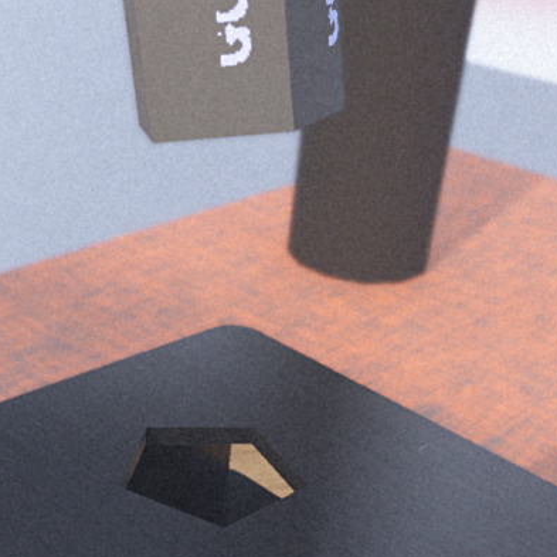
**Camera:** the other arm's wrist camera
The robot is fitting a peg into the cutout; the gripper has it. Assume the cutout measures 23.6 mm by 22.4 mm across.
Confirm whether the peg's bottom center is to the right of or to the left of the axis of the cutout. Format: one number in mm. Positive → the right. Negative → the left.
-1

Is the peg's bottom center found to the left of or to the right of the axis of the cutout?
Left

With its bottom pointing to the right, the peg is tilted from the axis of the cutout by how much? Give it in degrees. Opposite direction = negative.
10.9

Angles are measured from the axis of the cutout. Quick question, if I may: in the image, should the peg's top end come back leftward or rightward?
It should come back 10.9° rightward.

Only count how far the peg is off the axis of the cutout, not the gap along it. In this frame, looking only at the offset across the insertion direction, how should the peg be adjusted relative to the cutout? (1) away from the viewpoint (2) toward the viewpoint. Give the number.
1

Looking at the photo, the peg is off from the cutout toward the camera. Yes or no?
Yes

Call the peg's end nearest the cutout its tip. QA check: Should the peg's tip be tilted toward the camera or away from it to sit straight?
The tip should be tilted 7.1° away from the camera.

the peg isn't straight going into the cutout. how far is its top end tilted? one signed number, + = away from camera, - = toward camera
+7.1°

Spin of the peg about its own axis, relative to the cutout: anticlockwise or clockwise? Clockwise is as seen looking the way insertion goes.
Anticlockwise

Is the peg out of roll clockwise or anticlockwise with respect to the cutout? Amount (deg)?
Anticlockwise, 19.9°

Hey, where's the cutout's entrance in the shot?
(210,468)

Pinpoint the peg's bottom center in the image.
(235,122)

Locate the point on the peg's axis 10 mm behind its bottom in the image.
(225,22)

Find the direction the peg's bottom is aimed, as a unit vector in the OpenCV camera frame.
[0.10, 0.92, 0.38]

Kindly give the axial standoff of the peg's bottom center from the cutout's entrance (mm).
44 mm

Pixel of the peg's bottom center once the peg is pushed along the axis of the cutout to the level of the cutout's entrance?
(203,471)

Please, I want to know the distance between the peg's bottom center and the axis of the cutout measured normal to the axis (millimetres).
1 mm
